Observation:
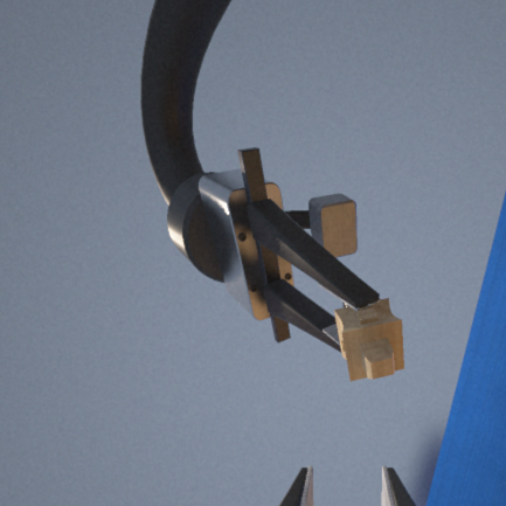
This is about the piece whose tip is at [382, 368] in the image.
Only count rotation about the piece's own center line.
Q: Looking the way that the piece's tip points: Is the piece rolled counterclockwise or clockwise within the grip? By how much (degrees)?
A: Clockwise, 5 degrees

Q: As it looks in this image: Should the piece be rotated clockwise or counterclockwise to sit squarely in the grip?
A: Clockwise

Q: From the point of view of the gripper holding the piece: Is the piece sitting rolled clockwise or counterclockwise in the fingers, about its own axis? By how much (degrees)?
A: Clockwise, 5 degrees
